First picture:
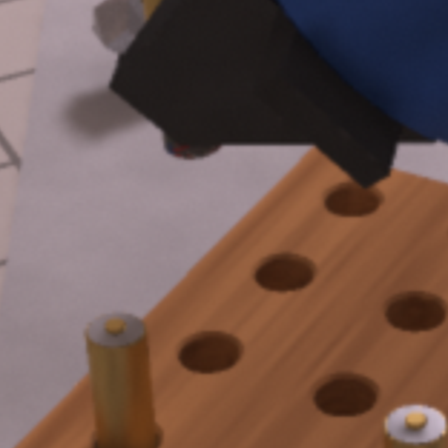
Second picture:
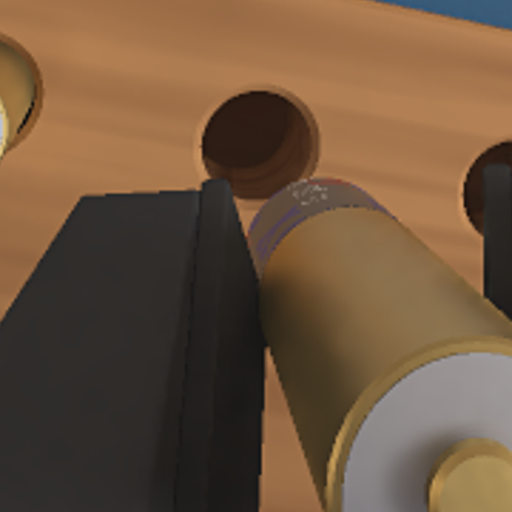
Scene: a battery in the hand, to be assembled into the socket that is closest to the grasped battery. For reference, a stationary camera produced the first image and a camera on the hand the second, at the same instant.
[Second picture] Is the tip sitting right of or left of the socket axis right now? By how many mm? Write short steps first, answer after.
Tip at (319, 254), socket at (257, 147)
Gap along the axis ≈ 45.1 mm
Pushed straight in, it lands at (255, 148)
Its miss has a component of 2.6 px left
Scale that way ≈ 9.82 px/mm
Offset = 2.6 / 9.82 = 0.3 mm
Answer: left, 0.3 mm

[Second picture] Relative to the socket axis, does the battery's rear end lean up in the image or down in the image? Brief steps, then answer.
Tip at (319, 254)
30 mm back along its center line: (400, 377)
If it were straight, that would be at (414, 408)
The difference has a component of 32.3 px up in the image
At about 21.75 px/mm, that's 32.3 / 21.75 = 1.5 mm
Its rear end leans asin(1.5 / 30) = 3° that way, so its tip points down in the image
Answer: up
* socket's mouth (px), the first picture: (209, 351)
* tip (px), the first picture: (194, 144)
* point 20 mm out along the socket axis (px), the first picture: (202, 263)
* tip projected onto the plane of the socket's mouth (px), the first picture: (209, 352)

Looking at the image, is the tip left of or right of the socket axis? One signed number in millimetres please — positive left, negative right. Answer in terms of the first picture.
-0.1
